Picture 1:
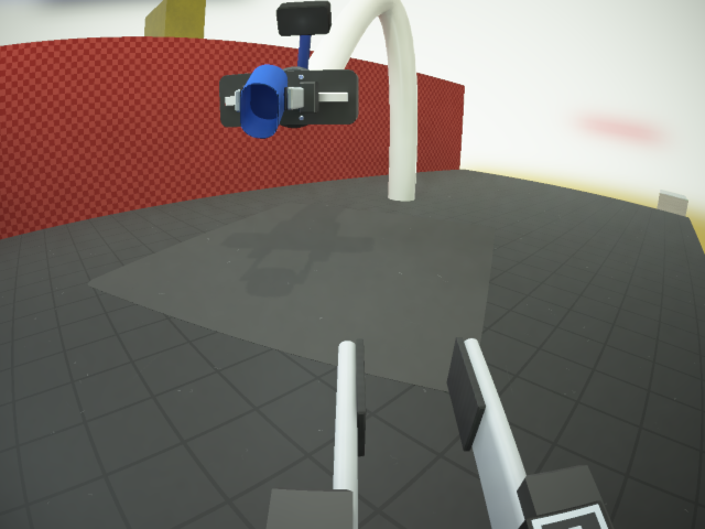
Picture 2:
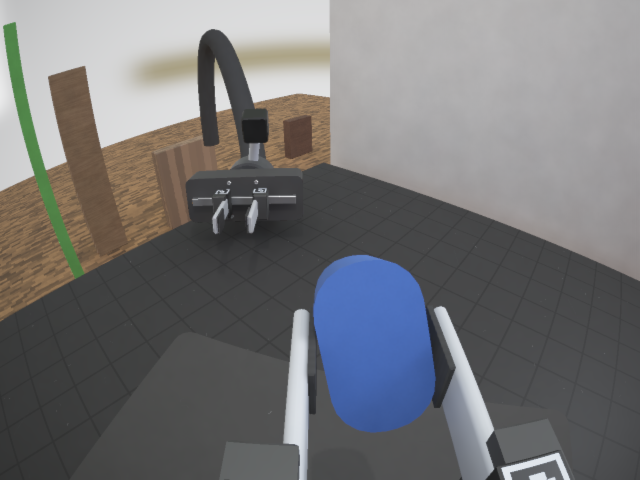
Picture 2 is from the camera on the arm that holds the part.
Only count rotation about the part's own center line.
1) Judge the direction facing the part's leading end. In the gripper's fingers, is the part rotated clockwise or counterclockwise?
clockwise
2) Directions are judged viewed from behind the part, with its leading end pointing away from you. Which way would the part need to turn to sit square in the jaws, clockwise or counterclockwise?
clockwise
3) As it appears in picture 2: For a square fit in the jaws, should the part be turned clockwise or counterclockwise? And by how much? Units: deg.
clockwise, 12°
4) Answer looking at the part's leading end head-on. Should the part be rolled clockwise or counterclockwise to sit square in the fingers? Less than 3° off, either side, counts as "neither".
counterclockwise
